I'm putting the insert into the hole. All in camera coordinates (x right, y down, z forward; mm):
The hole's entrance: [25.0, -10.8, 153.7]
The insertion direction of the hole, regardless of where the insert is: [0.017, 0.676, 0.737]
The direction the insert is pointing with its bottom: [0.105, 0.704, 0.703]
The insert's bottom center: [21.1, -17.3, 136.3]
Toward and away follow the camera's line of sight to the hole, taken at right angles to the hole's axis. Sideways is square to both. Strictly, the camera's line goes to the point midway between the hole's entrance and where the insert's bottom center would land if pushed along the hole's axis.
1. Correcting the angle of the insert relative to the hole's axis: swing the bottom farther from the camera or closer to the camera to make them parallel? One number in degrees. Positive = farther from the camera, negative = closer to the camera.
1

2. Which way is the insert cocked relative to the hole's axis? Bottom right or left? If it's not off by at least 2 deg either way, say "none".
Right

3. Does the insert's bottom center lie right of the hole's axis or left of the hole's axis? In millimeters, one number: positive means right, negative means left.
-2.2

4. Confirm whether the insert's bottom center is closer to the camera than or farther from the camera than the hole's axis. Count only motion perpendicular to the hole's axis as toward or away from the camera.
Closer
